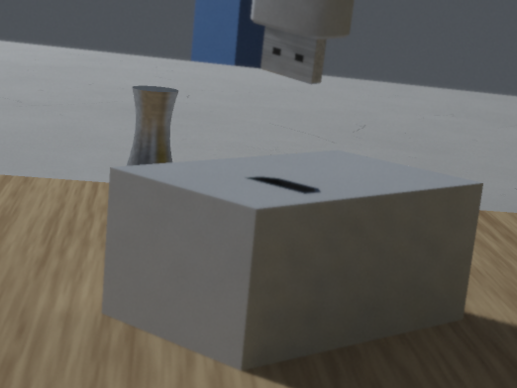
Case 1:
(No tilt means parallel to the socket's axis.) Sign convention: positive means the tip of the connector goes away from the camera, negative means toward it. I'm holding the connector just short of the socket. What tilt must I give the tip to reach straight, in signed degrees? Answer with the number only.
-5.9

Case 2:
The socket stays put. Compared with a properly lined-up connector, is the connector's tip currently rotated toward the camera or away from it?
The tip is rotated 5.9° away from the camera.

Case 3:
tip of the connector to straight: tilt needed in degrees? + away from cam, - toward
-5.9°

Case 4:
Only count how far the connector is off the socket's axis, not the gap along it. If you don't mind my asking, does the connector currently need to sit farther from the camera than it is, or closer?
closer

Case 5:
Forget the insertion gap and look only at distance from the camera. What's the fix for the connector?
Move it toward the camera.

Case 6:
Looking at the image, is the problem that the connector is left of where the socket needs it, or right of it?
It's left of it.

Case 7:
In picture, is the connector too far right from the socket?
No
